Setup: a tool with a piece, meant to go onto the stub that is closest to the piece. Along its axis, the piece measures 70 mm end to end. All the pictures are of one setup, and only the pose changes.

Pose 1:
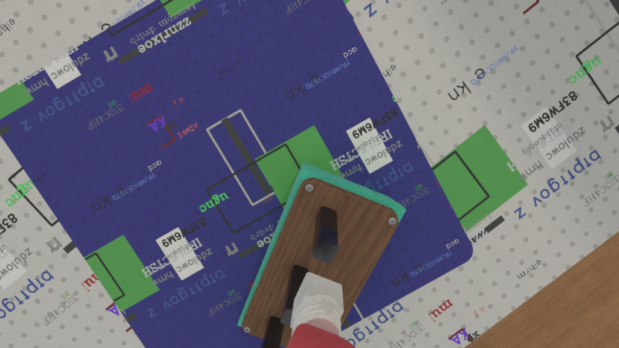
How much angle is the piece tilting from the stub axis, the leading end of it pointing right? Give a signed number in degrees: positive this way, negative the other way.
-1

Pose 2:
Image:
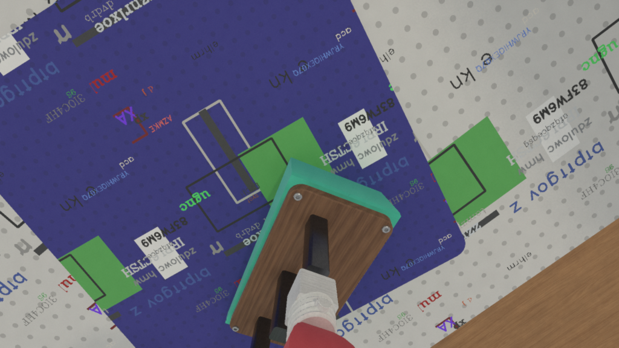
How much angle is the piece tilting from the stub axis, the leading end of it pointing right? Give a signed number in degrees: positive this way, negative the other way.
-1
